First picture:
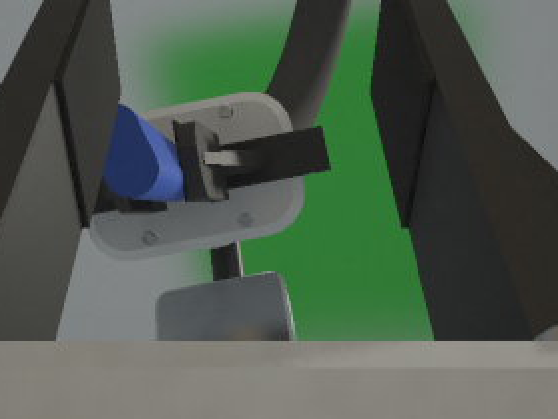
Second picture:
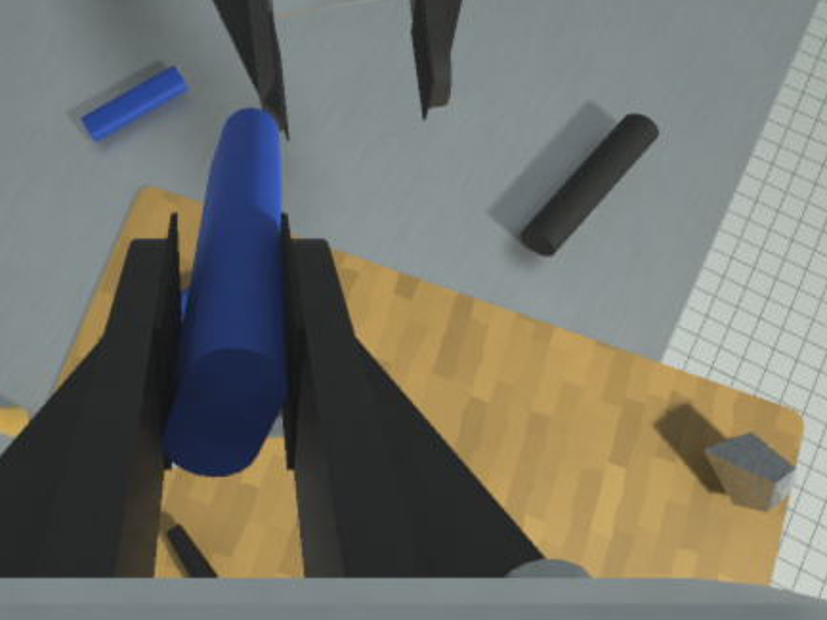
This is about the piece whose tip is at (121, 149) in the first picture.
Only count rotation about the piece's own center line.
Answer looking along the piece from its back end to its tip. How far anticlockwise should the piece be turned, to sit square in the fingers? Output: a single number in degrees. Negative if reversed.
17.8

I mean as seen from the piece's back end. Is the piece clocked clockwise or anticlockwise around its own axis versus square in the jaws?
Clockwise

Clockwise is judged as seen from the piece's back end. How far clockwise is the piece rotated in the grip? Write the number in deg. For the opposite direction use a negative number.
17.8
